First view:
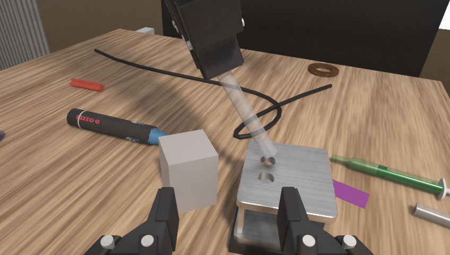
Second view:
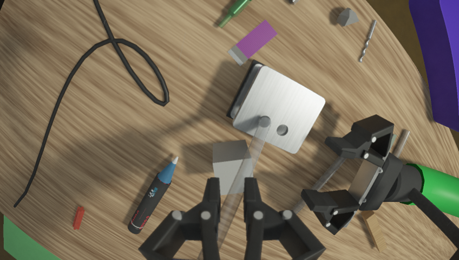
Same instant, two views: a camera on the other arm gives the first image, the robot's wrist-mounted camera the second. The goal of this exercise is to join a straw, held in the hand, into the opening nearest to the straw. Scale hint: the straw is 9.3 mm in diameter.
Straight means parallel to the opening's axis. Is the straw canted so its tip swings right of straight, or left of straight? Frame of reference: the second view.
Right

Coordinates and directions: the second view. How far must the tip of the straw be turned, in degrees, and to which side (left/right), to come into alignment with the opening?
25 degrees, left

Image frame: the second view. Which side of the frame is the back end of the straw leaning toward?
Left

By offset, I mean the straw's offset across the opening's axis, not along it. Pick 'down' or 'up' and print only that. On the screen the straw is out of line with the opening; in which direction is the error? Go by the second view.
up

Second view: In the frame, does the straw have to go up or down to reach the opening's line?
It has to go down in the frame.

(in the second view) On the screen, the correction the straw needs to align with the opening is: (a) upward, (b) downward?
(b) downward

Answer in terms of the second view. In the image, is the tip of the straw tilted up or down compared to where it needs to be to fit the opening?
up

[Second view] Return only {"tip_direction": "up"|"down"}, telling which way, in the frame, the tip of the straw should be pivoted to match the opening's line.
{"tip_direction": "down"}

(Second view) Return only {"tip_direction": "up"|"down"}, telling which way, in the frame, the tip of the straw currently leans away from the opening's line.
{"tip_direction": "up"}
